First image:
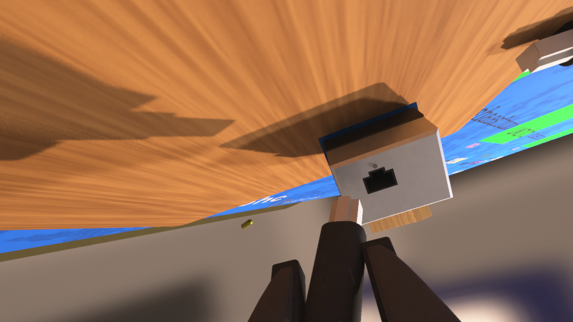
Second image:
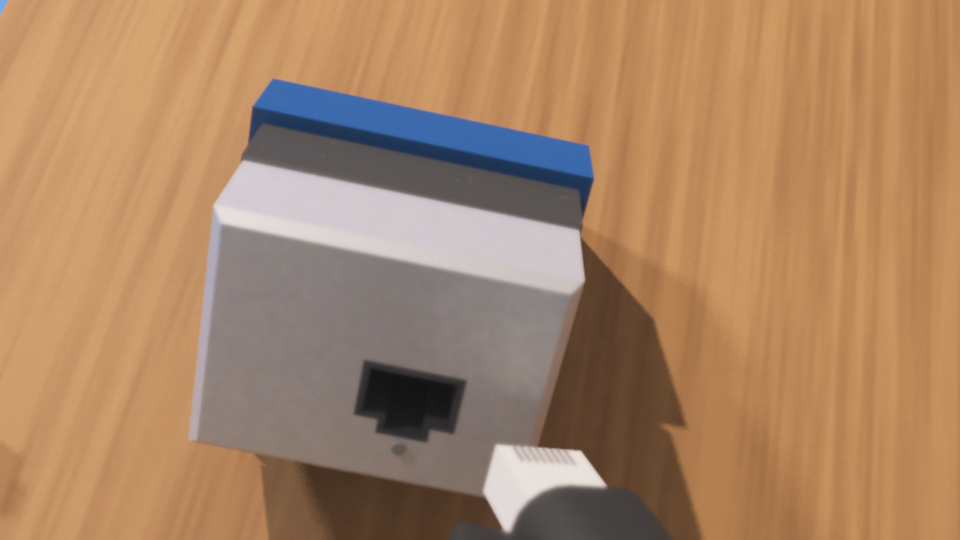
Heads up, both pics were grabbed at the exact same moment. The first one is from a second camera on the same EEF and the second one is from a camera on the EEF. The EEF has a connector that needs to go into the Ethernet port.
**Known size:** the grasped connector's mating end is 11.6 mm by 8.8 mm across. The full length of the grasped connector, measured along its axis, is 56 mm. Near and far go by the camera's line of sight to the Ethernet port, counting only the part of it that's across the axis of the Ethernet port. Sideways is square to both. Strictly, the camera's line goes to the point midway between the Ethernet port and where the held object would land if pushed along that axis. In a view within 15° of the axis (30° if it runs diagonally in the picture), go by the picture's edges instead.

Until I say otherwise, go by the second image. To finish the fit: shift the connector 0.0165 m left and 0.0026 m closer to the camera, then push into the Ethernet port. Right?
No. Tilt the connector's rear end 18° left and 6° farther from the camera, pivoting on its tip. Turn it 3° counterclockwise, as seen from its rear end. Then make that move, and slide it straight in.
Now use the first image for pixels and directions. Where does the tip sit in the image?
[347, 204]
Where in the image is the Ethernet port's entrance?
[380, 181]
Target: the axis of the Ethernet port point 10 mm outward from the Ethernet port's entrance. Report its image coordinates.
[386, 193]
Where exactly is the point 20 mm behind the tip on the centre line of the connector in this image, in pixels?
[342, 242]
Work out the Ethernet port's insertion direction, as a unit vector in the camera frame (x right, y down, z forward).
[0.04, -0.44, 0.90]
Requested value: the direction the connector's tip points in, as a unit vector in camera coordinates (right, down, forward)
[0.26, -0.63, 0.73]
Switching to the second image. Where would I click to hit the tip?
[531, 470]
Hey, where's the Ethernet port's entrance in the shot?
[409, 397]
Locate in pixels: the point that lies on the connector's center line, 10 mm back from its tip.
[559, 514]
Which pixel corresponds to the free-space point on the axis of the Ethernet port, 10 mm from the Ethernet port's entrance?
[402, 441]
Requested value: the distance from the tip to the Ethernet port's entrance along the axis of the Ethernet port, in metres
0.0102
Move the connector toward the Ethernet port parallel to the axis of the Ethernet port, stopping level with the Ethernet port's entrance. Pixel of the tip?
[531, 423]
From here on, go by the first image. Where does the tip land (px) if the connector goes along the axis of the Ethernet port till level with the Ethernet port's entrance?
[344, 192]
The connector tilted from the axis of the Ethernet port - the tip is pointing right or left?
Right
